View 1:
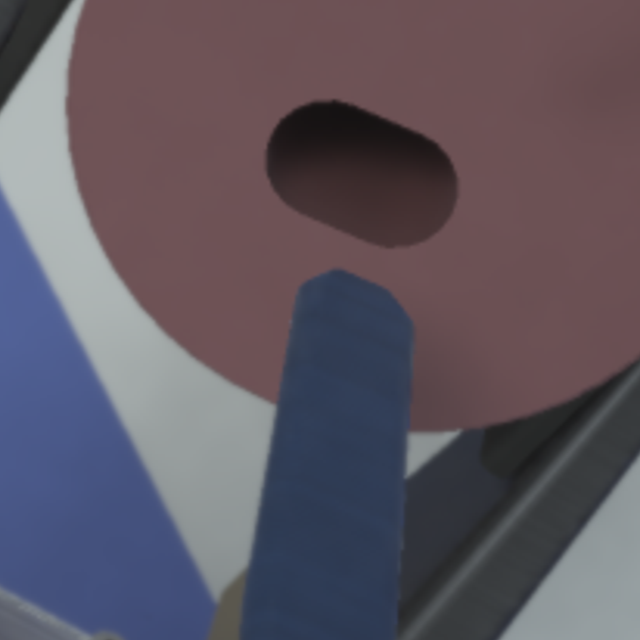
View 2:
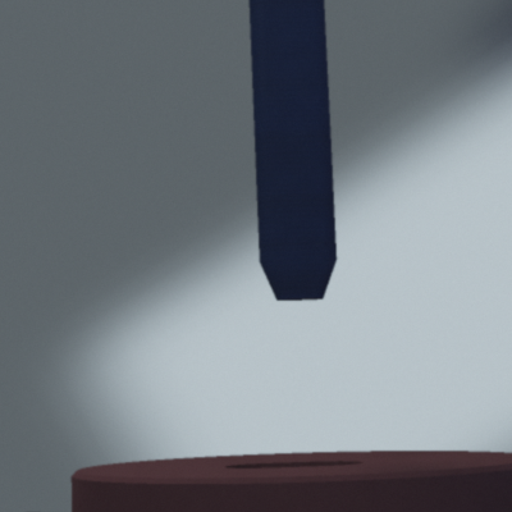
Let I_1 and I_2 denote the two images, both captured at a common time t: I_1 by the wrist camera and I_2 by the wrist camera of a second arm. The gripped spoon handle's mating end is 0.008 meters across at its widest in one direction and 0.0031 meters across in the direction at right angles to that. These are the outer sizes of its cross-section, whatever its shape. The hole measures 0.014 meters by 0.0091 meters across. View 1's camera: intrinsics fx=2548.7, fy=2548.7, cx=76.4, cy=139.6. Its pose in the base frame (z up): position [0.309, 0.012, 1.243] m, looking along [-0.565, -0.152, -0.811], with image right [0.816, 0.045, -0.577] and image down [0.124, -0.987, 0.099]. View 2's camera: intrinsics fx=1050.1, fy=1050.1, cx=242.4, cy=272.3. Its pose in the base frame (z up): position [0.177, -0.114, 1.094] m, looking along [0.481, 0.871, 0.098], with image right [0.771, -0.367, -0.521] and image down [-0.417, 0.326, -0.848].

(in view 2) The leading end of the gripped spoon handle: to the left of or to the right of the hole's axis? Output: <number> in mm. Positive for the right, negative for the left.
+1
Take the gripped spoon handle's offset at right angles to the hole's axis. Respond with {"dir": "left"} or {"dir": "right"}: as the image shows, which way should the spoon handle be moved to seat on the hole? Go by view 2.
{"dir": "left"}
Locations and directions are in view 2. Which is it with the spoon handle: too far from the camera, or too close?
Too close to the camera, 1 mm.
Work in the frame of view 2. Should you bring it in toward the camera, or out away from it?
Out away from it
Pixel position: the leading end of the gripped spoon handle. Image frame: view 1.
(358, 290)
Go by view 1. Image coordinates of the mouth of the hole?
(361, 174)
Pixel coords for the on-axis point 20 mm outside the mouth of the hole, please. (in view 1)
(348, 285)
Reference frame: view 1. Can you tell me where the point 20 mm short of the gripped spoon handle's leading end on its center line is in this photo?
(341, 427)
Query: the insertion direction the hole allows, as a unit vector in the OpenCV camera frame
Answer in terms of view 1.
[0.14, -0.34, 0.93]
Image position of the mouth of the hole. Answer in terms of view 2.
(294, 464)
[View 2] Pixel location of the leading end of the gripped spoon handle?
(300, 299)
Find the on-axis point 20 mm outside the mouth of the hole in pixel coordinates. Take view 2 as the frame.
(286, 269)
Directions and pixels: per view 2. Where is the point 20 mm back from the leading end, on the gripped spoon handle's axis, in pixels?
(291, 109)
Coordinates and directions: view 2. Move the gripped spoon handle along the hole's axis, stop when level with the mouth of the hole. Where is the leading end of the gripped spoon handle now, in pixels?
(306, 464)
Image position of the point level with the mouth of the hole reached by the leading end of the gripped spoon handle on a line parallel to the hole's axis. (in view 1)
(367, 198)
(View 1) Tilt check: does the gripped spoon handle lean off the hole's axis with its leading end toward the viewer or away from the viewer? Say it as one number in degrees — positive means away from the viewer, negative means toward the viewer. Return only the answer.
0
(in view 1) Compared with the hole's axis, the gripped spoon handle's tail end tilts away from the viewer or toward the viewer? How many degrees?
0°
